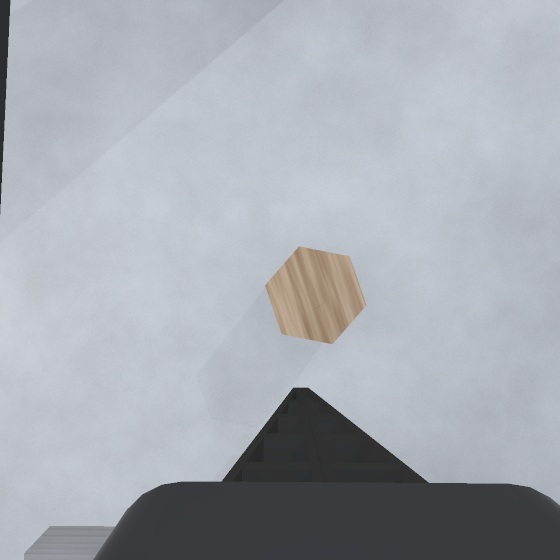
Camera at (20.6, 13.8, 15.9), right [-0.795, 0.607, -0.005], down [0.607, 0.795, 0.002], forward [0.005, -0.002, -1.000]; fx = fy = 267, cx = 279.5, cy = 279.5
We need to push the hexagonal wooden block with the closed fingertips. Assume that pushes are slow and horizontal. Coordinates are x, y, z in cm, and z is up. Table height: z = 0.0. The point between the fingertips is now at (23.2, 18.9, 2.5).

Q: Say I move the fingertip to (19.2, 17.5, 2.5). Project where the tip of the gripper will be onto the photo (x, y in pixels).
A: (348, 322)

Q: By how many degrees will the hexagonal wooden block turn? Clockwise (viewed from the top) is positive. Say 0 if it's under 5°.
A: -23

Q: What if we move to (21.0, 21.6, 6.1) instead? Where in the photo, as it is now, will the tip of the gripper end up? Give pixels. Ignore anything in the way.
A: (401, 458)

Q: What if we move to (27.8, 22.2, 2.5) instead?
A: (269, 499)

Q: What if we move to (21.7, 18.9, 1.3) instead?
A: (321, 366)
